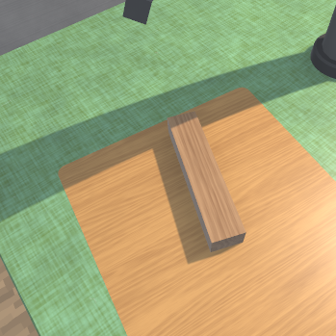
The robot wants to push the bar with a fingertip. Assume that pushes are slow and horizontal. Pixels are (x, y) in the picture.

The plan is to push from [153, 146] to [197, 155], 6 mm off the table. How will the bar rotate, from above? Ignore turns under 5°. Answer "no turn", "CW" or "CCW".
CW
